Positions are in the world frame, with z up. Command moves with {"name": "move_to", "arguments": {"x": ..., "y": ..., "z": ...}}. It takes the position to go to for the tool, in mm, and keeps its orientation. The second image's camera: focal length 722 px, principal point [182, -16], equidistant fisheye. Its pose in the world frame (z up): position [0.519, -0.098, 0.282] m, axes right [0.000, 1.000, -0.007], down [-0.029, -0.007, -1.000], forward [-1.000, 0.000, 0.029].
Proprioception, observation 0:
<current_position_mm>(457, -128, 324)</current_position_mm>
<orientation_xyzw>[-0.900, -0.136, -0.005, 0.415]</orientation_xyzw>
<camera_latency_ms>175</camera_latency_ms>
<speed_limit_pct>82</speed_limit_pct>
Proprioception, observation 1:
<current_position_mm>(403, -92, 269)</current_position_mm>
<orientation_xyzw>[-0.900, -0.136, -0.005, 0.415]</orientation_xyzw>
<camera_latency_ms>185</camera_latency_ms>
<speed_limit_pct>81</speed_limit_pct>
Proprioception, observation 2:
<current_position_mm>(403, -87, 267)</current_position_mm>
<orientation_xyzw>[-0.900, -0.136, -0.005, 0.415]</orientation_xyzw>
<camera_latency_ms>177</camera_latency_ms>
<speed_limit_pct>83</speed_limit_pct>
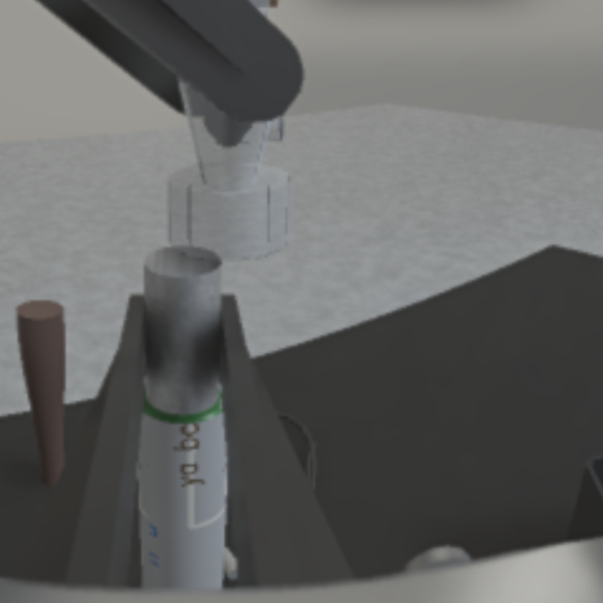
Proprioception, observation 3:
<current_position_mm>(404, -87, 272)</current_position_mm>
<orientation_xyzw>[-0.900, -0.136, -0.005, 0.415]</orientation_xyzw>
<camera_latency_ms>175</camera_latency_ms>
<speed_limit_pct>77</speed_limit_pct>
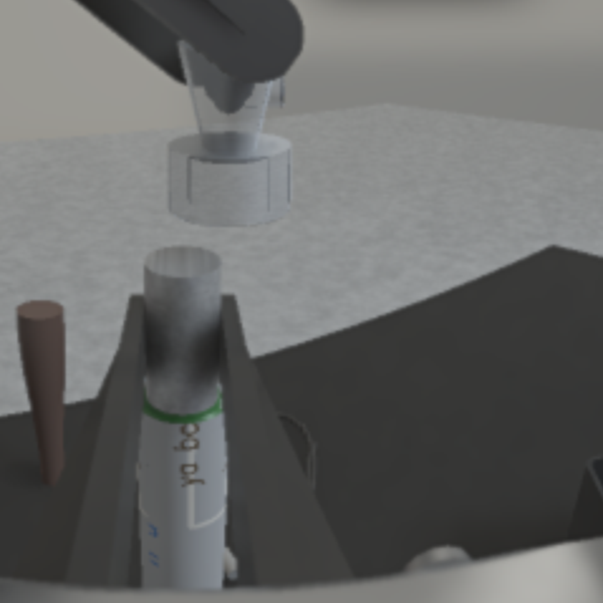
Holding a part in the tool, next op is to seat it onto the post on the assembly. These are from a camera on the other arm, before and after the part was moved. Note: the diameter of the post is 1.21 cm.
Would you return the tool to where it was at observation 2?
{"name": "move_to", "arguments": {"x": 403, "y": -87, "z": 267}}
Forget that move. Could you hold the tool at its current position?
{"name": "move_to", "arguments": {"x": 404, "y": -87, "z": 272}}
